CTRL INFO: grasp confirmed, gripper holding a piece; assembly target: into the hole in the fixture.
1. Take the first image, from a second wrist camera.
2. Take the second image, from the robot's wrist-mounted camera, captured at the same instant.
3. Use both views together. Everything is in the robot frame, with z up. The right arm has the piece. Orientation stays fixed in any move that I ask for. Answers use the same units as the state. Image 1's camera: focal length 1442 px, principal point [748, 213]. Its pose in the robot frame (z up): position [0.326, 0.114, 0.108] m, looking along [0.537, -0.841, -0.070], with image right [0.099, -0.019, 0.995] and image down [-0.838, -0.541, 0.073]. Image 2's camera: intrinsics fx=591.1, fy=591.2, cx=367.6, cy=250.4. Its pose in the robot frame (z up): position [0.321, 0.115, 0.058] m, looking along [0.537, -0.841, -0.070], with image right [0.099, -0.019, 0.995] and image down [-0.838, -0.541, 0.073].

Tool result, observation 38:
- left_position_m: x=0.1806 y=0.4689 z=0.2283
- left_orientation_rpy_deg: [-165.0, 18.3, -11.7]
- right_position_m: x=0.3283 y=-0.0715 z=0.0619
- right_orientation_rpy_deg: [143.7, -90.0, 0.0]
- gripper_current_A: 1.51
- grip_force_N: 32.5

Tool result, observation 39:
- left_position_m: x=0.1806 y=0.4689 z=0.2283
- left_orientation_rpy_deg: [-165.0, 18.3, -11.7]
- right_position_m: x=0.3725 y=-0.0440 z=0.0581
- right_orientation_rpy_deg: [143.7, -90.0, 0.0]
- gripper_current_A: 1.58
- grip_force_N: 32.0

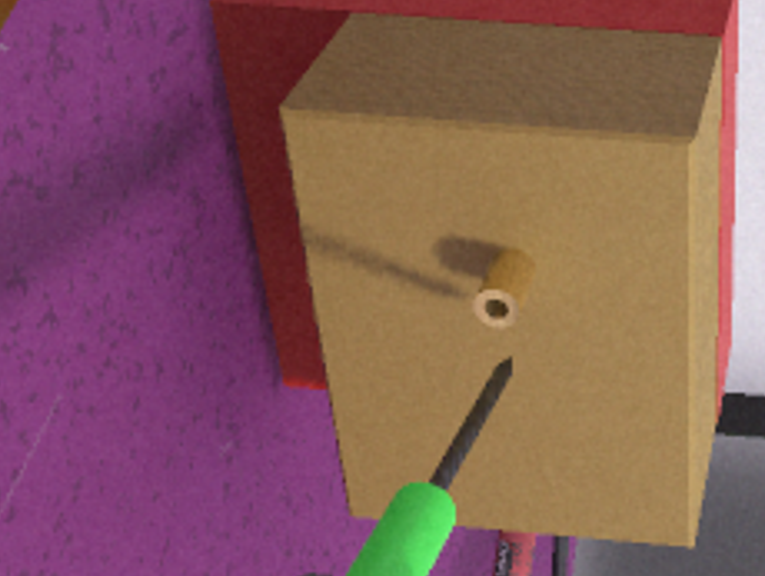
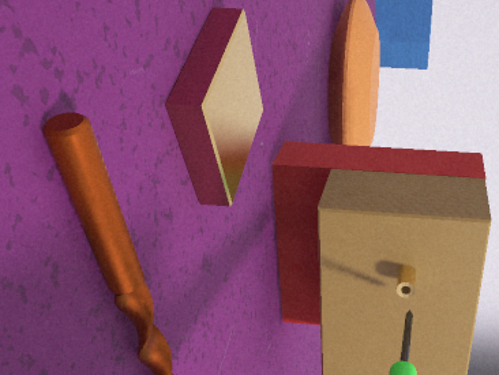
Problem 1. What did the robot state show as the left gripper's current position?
x=0.1806 y=0.4689 z=0.2283
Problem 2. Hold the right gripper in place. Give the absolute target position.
x=0.3725 y=-0.0440 z=0.0581
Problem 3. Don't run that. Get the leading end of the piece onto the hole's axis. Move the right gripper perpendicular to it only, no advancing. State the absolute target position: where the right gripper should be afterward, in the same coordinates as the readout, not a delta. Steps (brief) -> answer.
Now at x=0.3725 y=-0.0440 z=0.0581
Move by x=0.0033 y=0.0073 z=-0.0020
x: 0.3725 + 0.0033 = 0.3758
y: -0.0440 + 0.0073 = -0.0367
z: 0.0581 - 0.0020 = 0.0561
Answer: x=0.3758 y=-0.0367 z=0.0561
